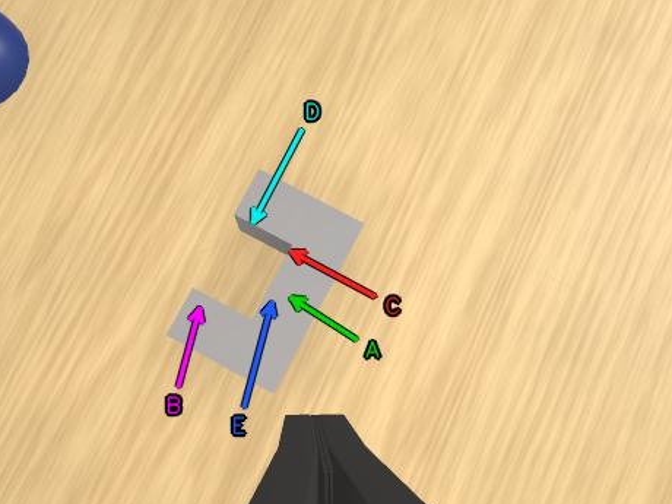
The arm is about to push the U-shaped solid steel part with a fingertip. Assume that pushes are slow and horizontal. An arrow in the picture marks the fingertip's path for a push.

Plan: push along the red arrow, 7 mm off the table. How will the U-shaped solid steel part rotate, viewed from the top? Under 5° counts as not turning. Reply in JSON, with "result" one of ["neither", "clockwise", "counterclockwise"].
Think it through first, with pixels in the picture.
The push goes from (374, 296) to (292, 252).
In the picture, it goes mostly left.
The center of mass is at (274, 286).
The push's line passes above the center of mass.
Pushing left, above the center of mass, turns it counterclockwise.
Answer: {"result": "counterclockwise"}
